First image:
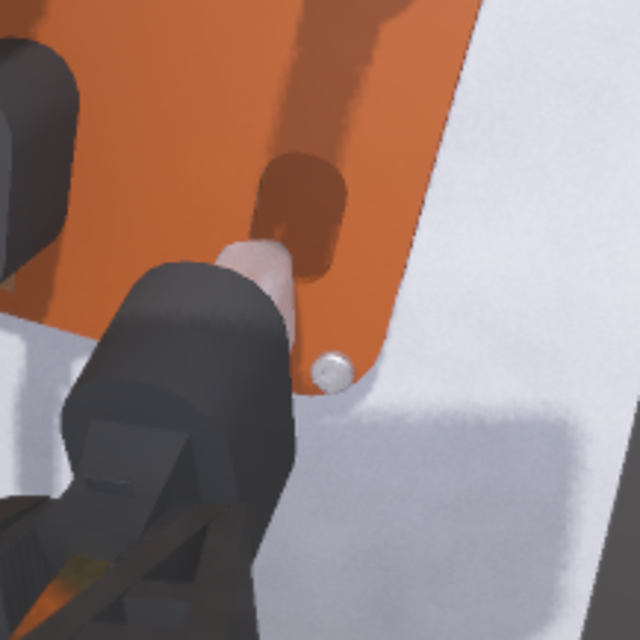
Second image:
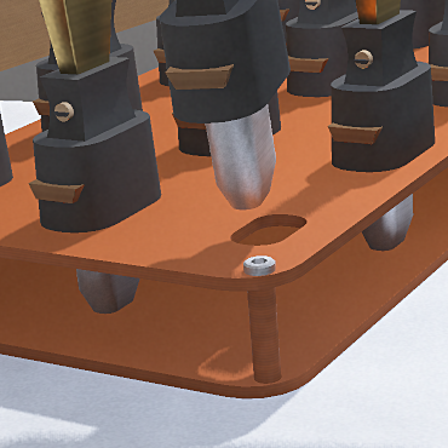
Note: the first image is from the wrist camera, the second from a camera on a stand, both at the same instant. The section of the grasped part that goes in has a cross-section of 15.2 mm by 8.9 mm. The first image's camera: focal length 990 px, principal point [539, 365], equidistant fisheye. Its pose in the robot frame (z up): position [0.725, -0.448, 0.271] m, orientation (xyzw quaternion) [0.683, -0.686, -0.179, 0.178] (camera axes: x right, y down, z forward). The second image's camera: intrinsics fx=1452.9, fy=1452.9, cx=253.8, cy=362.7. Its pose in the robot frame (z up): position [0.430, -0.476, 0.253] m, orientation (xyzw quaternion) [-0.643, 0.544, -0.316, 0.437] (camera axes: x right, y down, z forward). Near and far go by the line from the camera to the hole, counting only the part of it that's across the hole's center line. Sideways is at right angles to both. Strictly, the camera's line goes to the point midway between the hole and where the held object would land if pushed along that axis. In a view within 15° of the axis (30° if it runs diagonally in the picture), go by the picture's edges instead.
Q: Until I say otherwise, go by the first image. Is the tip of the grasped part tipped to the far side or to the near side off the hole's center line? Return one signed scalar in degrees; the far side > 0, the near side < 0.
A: -8
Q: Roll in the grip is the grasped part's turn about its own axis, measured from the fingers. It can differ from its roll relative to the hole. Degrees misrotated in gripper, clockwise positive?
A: +6°
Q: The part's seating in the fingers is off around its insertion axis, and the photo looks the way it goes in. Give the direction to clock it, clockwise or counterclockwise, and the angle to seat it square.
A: counterclockwise, 6°
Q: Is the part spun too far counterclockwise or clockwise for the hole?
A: Counterclockwise
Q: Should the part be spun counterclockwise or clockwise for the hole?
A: Clockwise
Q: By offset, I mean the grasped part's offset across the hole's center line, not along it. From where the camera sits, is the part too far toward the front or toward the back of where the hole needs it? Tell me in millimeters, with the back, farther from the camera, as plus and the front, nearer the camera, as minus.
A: +4.5 mm
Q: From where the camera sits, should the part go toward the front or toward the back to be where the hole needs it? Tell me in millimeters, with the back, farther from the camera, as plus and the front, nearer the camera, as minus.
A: -4.5 mm
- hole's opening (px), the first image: [296, 220]
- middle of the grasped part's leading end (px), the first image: [269, 276]
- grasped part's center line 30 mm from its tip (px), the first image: [183, 444]
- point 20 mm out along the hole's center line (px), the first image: [254, 289]
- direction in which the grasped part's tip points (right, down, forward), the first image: [0.06, -0.59, 0.80]
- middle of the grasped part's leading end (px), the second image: [250, 197]
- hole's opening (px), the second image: [268, 229]
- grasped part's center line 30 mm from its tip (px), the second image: [224, 41]
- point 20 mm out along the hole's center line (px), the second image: [261, 126]
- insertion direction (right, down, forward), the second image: [0.07, 0.91, 0.42]
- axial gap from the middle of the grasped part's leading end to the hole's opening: 7.6 mm
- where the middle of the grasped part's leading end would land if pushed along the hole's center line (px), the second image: [253, 236]
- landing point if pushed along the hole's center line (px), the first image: [284, 251]
